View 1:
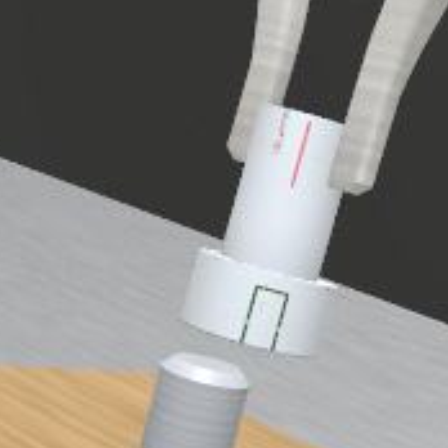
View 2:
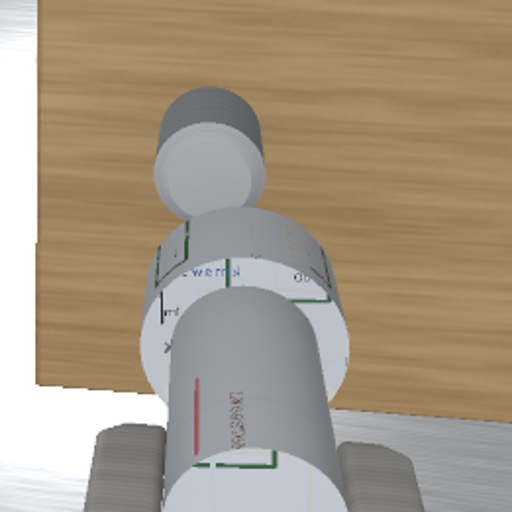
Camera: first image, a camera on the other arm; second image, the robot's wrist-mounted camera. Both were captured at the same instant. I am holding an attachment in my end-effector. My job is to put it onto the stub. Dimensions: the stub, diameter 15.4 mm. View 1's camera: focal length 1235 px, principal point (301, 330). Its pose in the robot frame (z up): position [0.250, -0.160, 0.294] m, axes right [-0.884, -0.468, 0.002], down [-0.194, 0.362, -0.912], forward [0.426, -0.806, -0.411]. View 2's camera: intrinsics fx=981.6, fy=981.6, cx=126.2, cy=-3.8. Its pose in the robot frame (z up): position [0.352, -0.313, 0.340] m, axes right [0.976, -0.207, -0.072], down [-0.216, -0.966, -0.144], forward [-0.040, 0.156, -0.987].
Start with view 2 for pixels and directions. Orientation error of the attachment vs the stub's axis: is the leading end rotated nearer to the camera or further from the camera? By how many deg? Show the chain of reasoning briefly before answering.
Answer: Leading end at (240, 290)
30 mm back along its center line: (250, 449)
If it were straight, that would be at (246, 438)
The difference has a component of 10.3 px further from the camera
At about 8.19 px/mm, that's 10.3 / 8.19 = 1.3 mm
Its rear end leans asin(1.3 / 30) = 2° that way, so its leading end points nearer to the camera
Answer: Nearer, 2 degrees
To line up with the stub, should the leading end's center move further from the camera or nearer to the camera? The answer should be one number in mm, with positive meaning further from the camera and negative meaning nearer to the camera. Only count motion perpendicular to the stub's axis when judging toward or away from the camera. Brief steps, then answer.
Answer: View 2: leading end at (240, 290), stub at (209, 181)
View 1: leading end at (249, 337), stub at (208, 363)
Let g be the gap along the axis, d the offset away from view 2's camera, and s the offset to the right in view 2
s ≈ 3.9 mm
In view 2 it looks 14.5 mm out along the axis: 0.41 g + 0.91 d - 0.03 s = 14.5
In view 1 it looks 6.2 mm out along the axis: 0.98 g + 0.14 d + 0.11 s = 6.2
Solving: g = 3.8 mm, d = 14.3 mm
Answer: -14.3
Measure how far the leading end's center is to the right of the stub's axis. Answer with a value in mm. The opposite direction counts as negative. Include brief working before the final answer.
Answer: Leading end at (240, 290), stub at (209, 181)
Gap along the axis ≈ 3.8 mm
Pushed straight on, it lands at (239, 276)
Its miss has a component of 28.5 px to the right
Scale that way ≈ 7.3 px/mm
Offset = 28.5 / 7.3 = 3.9 mm
Answer: +3.9
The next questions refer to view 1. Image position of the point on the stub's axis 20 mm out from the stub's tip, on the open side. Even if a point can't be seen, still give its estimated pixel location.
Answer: (237, 248)
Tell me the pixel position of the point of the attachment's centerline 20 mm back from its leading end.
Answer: (279, 229)
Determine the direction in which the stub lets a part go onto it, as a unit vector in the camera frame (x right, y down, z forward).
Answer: [-0.26, 0.96, 0.14]
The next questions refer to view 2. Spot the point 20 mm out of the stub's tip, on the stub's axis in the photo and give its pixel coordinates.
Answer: (208, 252)
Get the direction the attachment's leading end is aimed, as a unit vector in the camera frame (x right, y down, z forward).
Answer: [0.08, -0.27, 0.96]
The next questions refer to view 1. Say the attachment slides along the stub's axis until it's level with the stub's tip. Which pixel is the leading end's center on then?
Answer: (244, 358)
